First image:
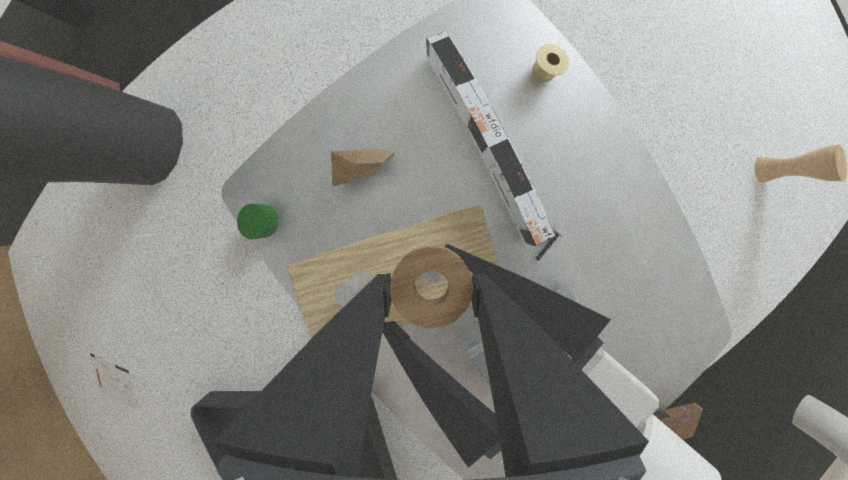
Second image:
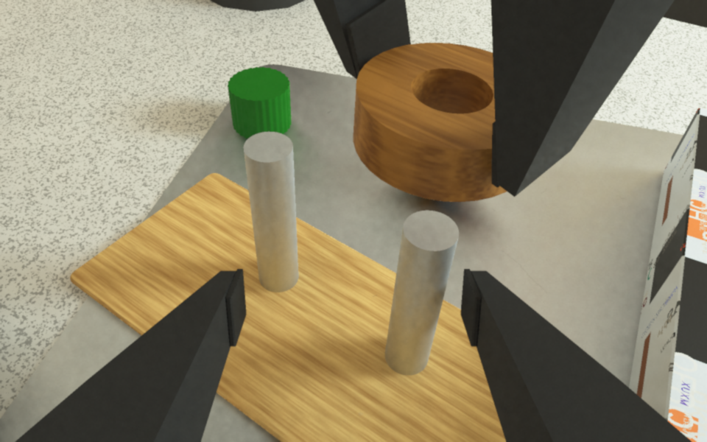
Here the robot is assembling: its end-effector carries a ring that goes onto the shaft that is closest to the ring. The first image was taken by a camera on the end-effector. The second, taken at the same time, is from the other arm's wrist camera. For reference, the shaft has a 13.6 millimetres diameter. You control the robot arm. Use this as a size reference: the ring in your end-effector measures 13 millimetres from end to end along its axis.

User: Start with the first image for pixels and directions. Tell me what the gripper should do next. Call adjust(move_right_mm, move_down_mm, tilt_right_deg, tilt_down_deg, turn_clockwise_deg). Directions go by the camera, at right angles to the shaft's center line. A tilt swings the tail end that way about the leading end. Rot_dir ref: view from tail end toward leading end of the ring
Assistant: adjust(0.2, -1.7, 0, 1, 0)

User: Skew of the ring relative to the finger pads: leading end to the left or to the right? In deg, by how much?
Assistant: 0 degrees
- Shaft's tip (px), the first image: [432, 270]
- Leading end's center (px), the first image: [431, 283]
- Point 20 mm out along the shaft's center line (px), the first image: [432, 277]
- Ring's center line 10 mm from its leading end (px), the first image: [431, 287]
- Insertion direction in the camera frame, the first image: [0.00, -0.09, 1.00]
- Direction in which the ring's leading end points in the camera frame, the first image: [0.00, -0.08, 1.00]
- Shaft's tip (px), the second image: [430, 230]
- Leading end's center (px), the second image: [442, 141]
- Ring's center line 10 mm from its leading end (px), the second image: [449, 101]
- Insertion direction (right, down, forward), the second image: [-0.04, 0.70, 0.71]
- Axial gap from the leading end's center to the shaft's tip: 27 mm
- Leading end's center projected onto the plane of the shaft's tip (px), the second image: [425, 232]
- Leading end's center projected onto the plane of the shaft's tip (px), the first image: [431, 273]
